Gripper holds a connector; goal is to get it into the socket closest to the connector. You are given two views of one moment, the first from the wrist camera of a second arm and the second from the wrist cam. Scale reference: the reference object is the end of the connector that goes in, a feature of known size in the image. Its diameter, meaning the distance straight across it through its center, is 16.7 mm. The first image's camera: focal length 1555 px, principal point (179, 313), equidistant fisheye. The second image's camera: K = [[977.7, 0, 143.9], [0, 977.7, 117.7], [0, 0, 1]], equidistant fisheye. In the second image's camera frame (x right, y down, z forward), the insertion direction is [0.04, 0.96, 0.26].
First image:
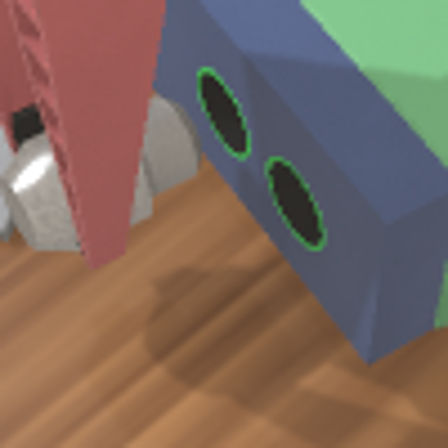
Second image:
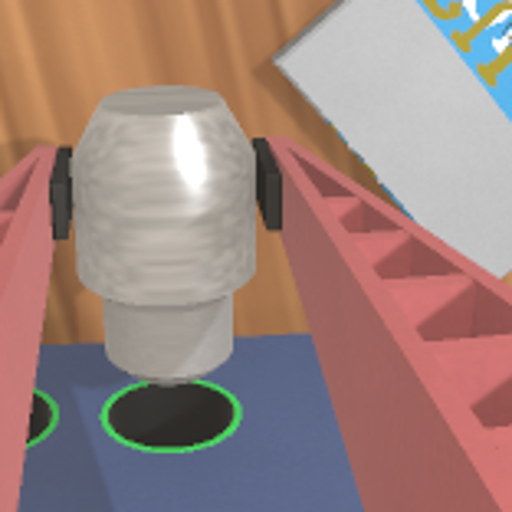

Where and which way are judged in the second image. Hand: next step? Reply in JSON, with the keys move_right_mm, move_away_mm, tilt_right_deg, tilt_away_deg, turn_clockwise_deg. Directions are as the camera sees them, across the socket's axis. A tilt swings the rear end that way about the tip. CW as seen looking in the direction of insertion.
{"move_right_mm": -0.1, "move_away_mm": 0.2, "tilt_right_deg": 0, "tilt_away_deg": 0, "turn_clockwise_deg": 0}
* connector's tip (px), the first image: (186, 130)
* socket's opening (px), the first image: (223, 113)
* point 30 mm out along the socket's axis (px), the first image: (84, 181)
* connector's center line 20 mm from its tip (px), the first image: (93, 176)
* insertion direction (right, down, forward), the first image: [0.86, -0.45, 0.24]
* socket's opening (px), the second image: (171, 413)
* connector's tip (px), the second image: (170, 362)
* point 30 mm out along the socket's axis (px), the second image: (164, 207)
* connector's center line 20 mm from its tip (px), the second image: (165, 222)
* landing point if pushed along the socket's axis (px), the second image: (171, 414)
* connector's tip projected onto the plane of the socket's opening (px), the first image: (223, 112)
